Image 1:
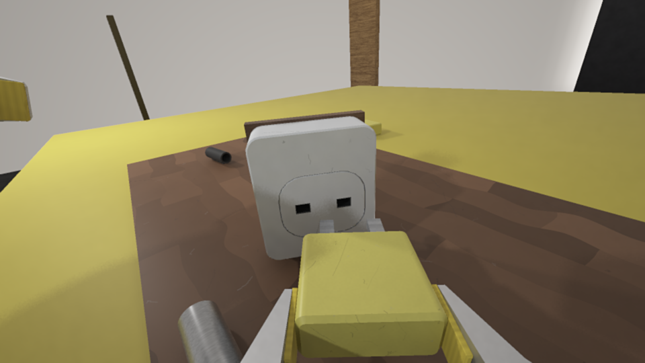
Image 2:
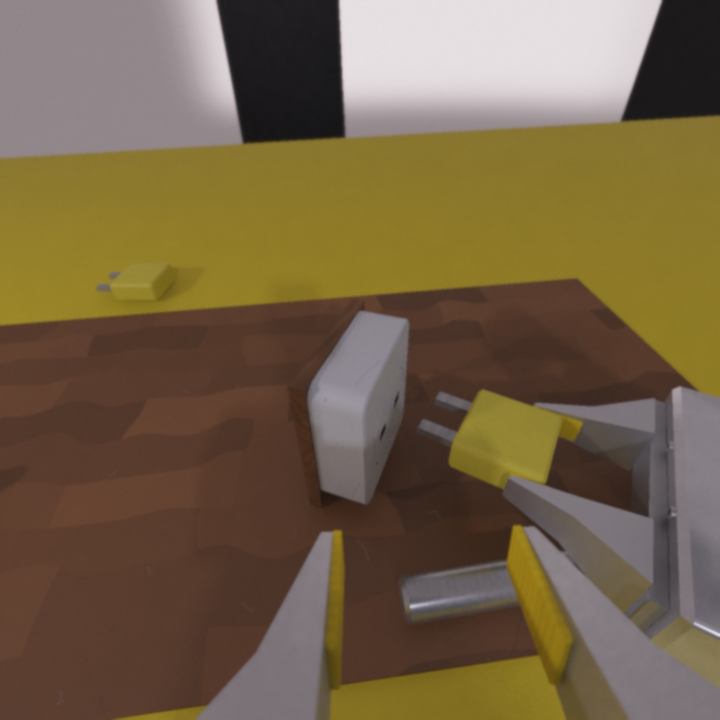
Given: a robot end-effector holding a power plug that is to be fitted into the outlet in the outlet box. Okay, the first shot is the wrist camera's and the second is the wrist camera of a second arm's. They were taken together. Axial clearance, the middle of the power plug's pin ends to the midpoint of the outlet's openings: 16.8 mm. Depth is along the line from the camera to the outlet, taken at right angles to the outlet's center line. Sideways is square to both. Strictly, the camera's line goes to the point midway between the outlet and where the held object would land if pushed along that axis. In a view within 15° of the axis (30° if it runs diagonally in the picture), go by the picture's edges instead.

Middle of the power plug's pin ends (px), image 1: (349, 222)
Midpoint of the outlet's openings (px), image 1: (323, 205)
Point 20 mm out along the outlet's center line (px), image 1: (331, 227)
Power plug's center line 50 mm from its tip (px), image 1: (366, 317)
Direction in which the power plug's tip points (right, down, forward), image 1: [0.00, -0.42, 0.91]
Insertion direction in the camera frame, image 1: [-0.17, -0.40, 0.90]
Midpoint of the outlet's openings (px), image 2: (389, 414)
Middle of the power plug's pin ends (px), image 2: (428, 411)
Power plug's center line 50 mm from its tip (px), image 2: (534, 451)
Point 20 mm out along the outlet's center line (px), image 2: (430, 425)
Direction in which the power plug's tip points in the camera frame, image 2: [-0.87, -0.31, 0.40]
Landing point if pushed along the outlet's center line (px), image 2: (395, 403)
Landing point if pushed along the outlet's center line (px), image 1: (341, 204)

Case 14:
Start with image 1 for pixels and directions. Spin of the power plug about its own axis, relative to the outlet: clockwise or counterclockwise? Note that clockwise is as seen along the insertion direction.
Clockwise

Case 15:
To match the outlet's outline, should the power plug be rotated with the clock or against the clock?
against

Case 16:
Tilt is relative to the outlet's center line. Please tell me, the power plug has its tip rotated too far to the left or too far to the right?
Too far to the right.

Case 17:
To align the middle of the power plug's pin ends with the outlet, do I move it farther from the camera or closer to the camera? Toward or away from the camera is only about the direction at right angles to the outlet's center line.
Closer

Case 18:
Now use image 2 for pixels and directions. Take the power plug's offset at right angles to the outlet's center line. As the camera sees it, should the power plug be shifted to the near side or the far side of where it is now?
the near side

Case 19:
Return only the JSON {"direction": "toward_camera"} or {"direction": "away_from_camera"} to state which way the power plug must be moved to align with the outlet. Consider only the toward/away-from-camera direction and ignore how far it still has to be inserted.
{"direction": "toward_camera"}
